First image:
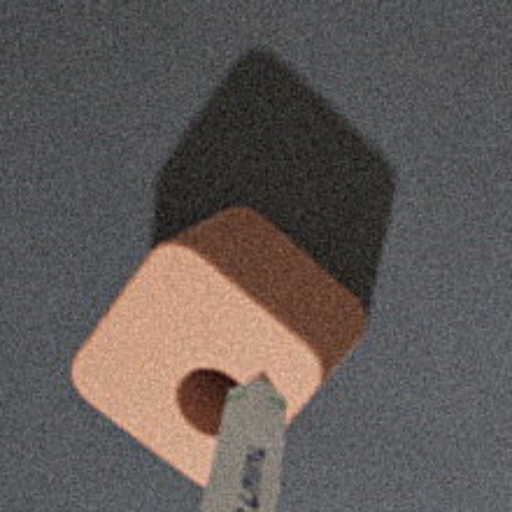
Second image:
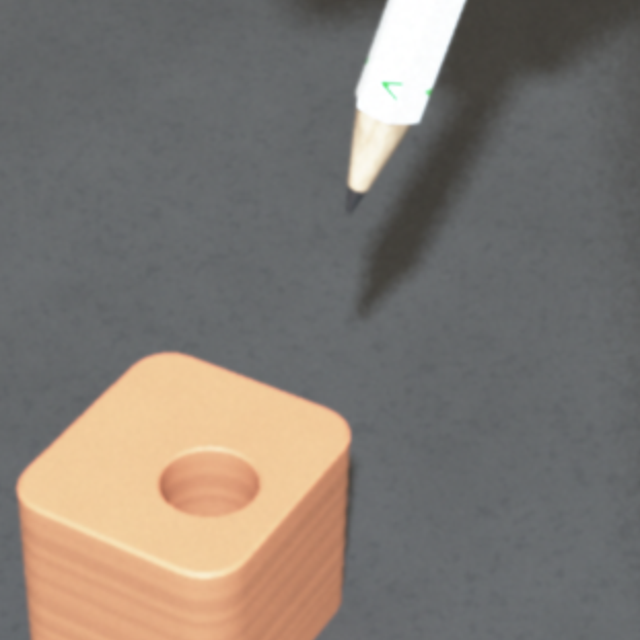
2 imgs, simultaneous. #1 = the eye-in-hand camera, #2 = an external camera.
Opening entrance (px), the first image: x=213, y=403
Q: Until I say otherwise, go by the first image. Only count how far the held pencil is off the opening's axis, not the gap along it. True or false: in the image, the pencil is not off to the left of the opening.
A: True
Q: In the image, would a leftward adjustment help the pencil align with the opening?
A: Yes
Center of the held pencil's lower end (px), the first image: x=263, y=373
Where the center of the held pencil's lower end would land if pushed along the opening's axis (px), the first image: x=319, y=320
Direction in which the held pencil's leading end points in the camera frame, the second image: [-0.25, 0.76, 0.60]
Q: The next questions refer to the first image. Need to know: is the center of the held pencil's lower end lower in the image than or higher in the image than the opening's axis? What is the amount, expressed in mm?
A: Higher, 17 mm
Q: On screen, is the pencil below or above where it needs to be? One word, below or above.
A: above
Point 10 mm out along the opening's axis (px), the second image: x=208, y=427
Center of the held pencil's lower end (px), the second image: x=349, y=211
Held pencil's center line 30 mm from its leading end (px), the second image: x=418, y=20
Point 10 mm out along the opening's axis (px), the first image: x=193, y=421
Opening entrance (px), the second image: x=209, y=481
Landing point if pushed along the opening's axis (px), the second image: x=340, y=384
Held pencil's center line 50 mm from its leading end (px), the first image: x=242, y=496
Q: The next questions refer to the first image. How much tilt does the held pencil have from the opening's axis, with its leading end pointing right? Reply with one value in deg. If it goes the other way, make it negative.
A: -16
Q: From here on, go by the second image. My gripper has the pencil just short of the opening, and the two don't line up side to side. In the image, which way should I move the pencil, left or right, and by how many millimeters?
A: Left, 19 mm
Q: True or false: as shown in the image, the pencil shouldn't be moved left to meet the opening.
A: False
